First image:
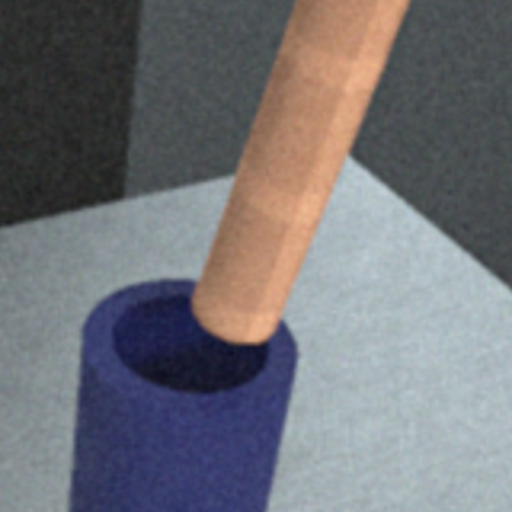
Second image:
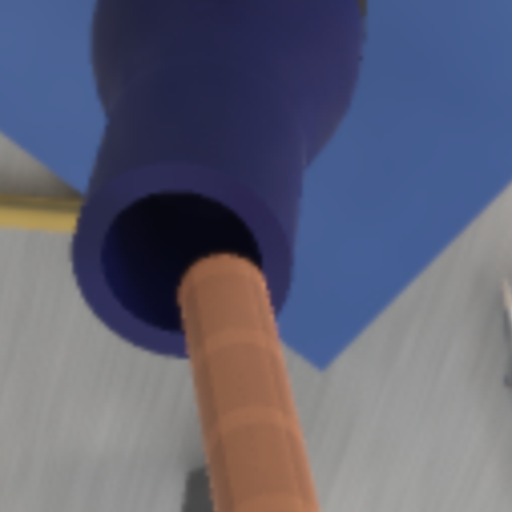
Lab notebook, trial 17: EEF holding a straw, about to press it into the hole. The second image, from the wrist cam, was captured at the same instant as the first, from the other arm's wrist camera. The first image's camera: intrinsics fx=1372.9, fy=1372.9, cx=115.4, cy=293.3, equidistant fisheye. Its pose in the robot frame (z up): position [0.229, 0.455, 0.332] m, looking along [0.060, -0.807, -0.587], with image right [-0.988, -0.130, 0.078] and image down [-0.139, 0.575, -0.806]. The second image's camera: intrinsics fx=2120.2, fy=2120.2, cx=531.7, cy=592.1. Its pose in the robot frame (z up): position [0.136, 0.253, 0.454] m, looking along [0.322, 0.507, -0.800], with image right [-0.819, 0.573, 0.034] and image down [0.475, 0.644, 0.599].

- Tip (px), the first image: (234, 311)
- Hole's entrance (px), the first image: (190, 342)
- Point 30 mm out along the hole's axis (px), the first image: (222, 114)
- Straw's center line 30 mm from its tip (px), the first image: (318, 90)
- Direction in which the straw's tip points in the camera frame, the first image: [-0.22, 0.72, 0.65]
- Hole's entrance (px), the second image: (182, 263)
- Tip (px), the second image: (223, 294)
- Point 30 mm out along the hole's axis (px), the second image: (153, 401)
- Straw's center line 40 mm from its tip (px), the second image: (261, 481)
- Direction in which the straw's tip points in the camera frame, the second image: [-0.21, -0.57, 0.80]
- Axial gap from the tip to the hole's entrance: 7.4 mm
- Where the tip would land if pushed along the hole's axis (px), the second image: (228, 263)
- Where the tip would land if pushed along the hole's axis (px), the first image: (226, 363)
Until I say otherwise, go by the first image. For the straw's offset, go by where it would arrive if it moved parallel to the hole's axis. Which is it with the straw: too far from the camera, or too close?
Too close to the camera, 3.0 mm.
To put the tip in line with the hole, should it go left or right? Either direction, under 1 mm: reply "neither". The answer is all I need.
Left
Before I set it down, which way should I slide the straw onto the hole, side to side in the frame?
Left
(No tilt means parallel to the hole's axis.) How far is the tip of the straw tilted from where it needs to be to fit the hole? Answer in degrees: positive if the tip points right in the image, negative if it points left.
-9.1°
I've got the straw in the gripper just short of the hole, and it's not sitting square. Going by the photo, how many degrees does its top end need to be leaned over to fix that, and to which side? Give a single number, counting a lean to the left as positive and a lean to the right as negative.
9.1°
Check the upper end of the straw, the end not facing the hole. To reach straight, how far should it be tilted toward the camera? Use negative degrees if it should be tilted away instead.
-4.6°
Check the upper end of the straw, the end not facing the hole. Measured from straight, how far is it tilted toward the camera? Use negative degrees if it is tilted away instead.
4.6°
